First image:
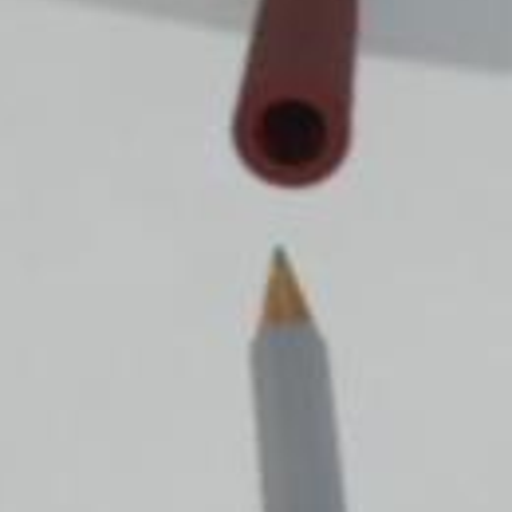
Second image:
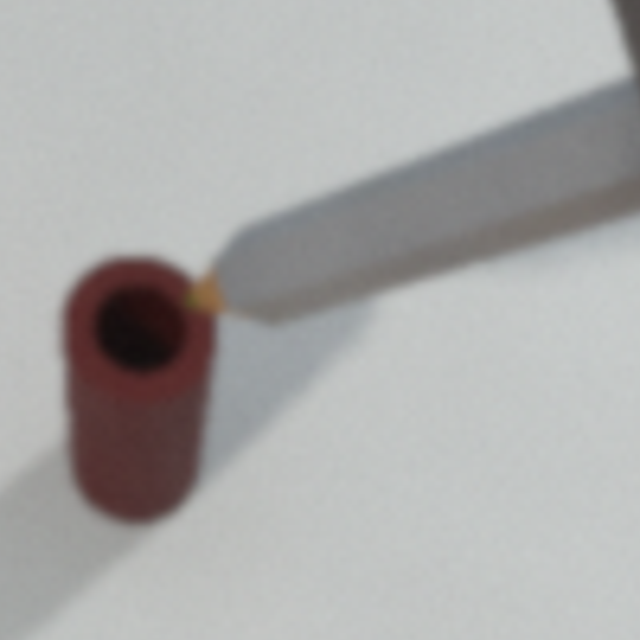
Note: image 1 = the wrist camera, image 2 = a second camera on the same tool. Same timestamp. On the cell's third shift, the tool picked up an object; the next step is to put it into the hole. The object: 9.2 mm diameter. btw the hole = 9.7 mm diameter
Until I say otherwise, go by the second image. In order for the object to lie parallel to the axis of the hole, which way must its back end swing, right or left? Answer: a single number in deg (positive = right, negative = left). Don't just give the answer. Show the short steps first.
Leading end at x=190, y=300
50 mm back along its center line: x=459, y=206
If it were straight, that would be at x=212, y=83
The difference has a component of 259.4 px right
At about 13.2 px/mm, that's 259.4 / 13.2 = 19.7 mm
Its back end leans asin(19.7 / 50) = 23° that way, so its leading end points left
Final answer: -23
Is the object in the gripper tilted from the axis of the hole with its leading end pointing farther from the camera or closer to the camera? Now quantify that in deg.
farther, 6°
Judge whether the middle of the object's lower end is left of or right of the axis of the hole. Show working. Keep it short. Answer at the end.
Leading end at x=190, y=300, hole at x=140, y=329
Gap along the axis ≈ 21.2 mm
Pushed straight in, it lands at x=183, y=367
Its miss has a component of 45.9 px right
Scale that way ≈ 9.91 px/mm
Offset = 45.9 / 9.91 = 4.6 mm
Final answer: right
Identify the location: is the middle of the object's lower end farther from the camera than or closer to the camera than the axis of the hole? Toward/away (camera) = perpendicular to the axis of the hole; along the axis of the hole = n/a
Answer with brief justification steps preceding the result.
The second image: leading end at x=190, y=300, hole at x=140, y=329
The first image: leading end at x=278, y=248, hole at x=291, y=133
Let g be the gap along the axis, d the offset away from the second image's camera, and s the offset to the right in the second image
s ≈ 4.6 mm
In the second image it looks 3.1 mm out along the axis: 0.31 g + 0.95 d - 0.03 s = 3.1
In the first image it looks 13.8 mm out along the axis: 0.4 g - 0.61 d + 0.69 s = 13.8
Solving: g = 21.2 mm, d = -3.5 mm
Final answer: closer
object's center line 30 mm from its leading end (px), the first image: x=299, y=455
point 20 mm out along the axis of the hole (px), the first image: x=281, y=200
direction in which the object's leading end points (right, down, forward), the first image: [-0.10, -0.86, 0.50]
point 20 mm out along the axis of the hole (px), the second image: x=142, y=263
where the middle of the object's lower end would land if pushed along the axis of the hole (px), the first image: x=288, y=174
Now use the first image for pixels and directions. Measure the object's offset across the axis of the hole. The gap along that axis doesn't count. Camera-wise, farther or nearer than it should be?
Farther
